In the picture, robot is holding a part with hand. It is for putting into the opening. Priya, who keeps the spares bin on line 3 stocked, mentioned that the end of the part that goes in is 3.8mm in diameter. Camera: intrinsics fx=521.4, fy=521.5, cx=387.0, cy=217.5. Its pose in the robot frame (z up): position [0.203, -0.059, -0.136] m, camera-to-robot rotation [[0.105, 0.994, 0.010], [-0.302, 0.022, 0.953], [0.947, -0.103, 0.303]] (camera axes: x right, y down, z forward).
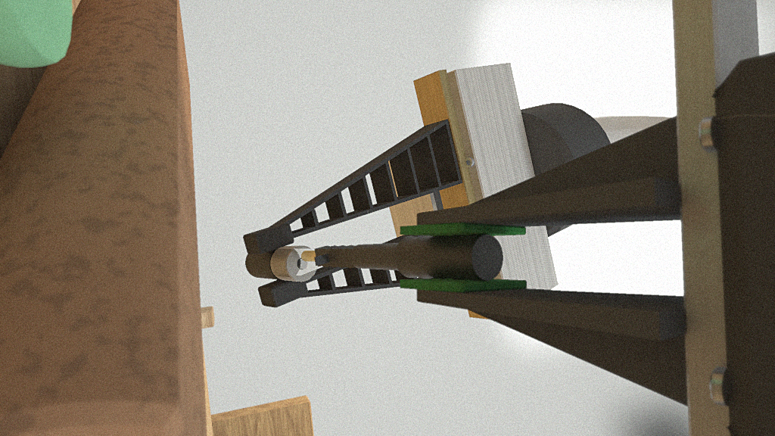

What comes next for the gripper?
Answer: Shift the part 2.7 mm toward the bottom of the picture. Then slide it straight in.
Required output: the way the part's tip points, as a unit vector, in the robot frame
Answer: [0.00, 0.94, -0.33]
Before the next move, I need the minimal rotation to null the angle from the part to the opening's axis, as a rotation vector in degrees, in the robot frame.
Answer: [0, 0, 0]
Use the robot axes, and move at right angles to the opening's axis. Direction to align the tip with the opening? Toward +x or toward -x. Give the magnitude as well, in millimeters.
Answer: 2.7 mm +x
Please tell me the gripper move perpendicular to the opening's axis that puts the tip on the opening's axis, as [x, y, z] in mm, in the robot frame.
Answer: [2.7, 0.0, -0.1]
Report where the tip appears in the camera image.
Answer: (305, 255)
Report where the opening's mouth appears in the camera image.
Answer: (302, 263)
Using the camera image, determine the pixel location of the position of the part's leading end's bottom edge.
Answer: (305, 261)
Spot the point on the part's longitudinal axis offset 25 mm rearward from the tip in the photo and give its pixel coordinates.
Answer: (343, 256)
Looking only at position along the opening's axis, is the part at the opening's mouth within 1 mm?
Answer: no
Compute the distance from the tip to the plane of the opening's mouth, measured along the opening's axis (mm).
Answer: 3.1
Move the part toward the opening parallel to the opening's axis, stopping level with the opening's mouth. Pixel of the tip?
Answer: (301, 255)
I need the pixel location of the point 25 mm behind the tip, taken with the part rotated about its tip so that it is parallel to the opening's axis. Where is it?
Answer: (343, 256)
